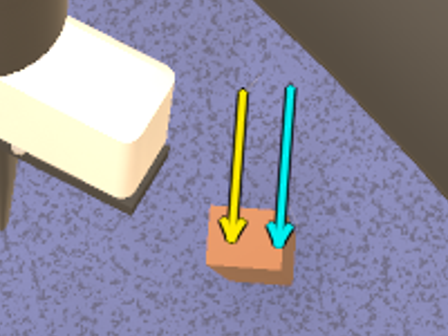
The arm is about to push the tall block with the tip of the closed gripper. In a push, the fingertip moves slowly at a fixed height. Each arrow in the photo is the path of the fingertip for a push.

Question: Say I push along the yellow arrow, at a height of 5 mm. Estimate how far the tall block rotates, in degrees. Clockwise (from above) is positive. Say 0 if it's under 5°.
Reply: -18
